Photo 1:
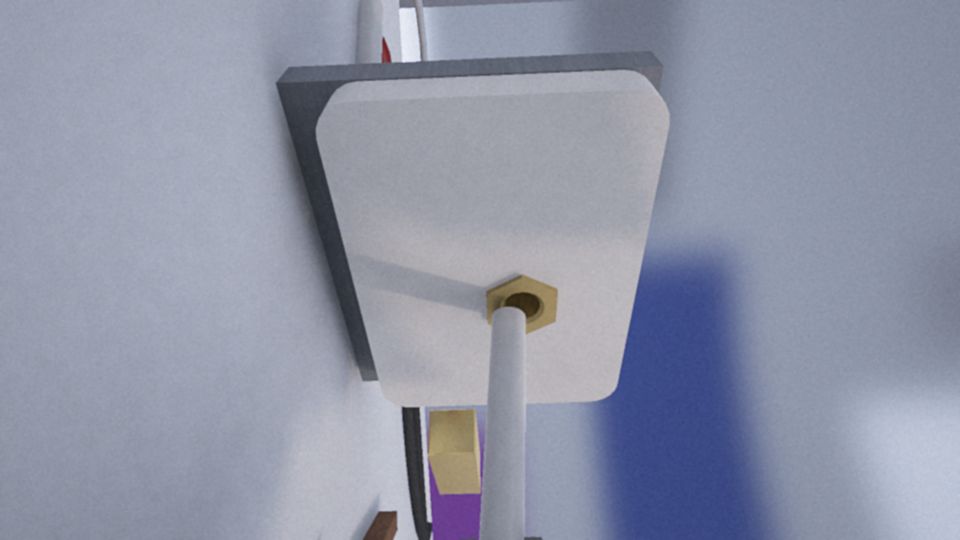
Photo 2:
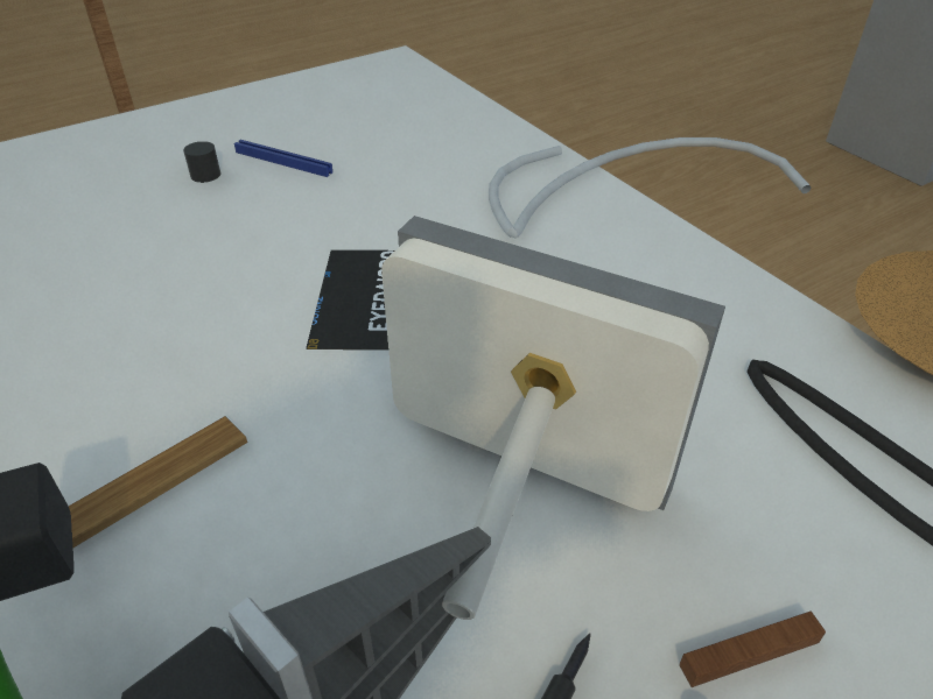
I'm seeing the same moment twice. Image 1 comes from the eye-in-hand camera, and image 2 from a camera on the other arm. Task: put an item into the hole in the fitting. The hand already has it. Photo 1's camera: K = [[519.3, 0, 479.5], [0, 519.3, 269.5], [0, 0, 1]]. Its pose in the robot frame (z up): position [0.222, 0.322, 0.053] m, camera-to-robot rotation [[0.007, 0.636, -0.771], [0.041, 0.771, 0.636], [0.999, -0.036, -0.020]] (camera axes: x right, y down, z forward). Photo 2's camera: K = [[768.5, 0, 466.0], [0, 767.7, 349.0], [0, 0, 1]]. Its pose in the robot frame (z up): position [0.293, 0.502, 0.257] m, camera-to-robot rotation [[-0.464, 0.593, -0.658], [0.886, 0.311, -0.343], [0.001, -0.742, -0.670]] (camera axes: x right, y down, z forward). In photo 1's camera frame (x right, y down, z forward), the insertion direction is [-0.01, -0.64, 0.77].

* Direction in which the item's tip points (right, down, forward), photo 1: [0.06, -0.73, 0.68]
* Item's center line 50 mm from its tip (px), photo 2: (497, 509)
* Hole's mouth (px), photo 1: (521, 308)
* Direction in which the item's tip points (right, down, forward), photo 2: [0.34, -0.68, 0.65]
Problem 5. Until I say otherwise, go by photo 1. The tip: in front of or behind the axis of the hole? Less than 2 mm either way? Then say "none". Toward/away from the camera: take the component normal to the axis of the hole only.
none
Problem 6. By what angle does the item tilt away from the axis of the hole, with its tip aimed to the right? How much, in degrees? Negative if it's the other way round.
4.7
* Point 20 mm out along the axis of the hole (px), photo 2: (518, 419)
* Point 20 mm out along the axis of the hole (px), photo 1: (526, 357)
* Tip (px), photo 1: (508, 317)
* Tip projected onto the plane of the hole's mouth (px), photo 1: (508, 311)
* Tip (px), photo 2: (541, 396)
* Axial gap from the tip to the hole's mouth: 2.5 mm
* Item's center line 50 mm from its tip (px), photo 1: (503, 479)
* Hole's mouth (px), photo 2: (542, 383)
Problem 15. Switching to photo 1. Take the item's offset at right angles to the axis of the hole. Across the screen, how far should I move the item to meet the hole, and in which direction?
4.3 mm to the right
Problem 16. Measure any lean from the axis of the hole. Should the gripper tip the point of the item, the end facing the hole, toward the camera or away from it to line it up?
Away from it
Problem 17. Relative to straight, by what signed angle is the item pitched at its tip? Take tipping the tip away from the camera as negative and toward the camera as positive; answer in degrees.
+7.2°
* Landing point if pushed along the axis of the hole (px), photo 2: (544, 392)
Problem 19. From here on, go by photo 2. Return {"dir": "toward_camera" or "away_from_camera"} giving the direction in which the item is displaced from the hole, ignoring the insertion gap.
{"dir": "away_from_camera"}
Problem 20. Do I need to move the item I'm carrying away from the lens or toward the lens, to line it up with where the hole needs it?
I need to move it toward the lens.
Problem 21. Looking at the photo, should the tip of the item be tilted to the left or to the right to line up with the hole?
To the right.
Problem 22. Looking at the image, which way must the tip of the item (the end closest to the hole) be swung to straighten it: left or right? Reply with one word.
right
